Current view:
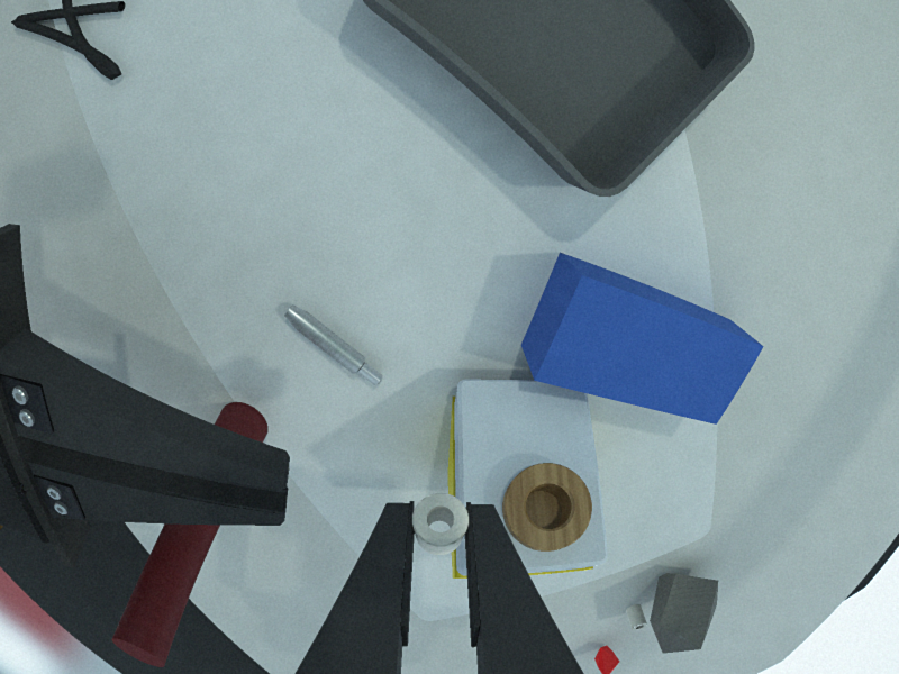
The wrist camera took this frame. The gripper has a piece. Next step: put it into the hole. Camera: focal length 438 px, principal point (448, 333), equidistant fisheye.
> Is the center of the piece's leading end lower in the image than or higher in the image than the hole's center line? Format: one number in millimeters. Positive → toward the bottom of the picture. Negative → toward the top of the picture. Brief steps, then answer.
Leading end at (439, 532), hole at (549, 505)
Gap along the axis ≈ 23.2 mm
Pushed straight in, it lands at (436, 540)
Its miss has a component of 32.7 px toward the bottom of the picture
Scale that way ≈ 2.85 px/mm
Offset = 32.7 / 2.85 = 11.5 mm
=> 11.5
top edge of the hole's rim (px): (548, 482)
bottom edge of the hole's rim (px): (551, 528)
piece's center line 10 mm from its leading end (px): (439, 526)
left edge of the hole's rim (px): (526, 506)
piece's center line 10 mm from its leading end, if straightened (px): (440, 527)
